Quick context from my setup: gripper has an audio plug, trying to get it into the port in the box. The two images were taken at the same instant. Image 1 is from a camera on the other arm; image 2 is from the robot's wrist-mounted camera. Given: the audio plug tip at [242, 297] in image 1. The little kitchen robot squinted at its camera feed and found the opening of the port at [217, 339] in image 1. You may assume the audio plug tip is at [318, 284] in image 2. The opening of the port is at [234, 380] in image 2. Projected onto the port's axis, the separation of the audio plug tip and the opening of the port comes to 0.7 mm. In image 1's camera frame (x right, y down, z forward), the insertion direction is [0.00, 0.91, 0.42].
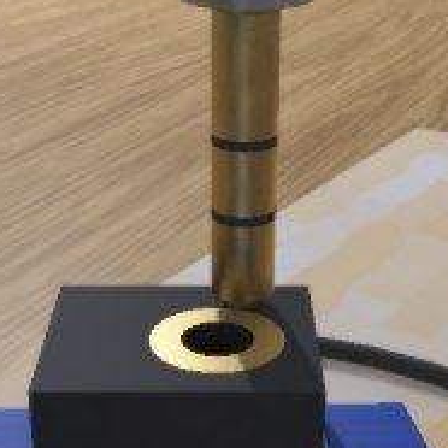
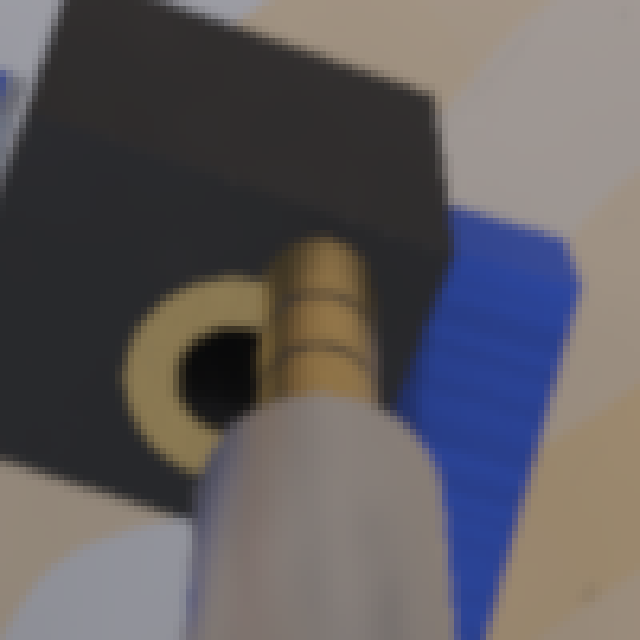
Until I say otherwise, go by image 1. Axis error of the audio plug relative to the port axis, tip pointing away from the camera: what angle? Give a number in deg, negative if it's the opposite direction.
0
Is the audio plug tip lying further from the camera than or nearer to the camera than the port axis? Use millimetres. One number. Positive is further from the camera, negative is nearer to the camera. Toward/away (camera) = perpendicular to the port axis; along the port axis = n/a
7.6
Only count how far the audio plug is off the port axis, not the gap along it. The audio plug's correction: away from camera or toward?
Toward the camera.
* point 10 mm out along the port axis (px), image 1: [217, 242]
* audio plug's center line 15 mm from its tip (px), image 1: [244, 156]
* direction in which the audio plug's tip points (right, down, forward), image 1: [0.00, 0.91, 0.42]
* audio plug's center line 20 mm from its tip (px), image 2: [318, 424]
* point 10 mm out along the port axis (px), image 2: [230, 450]
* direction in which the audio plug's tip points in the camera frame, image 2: [-0.02, -0.35, 0.94]
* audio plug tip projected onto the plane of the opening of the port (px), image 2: [318, 280]
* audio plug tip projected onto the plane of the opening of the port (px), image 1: [242, 303]
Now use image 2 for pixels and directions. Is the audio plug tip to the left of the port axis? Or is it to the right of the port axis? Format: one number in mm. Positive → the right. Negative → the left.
4.7
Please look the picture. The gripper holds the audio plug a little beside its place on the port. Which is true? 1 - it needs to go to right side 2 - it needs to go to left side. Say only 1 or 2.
2
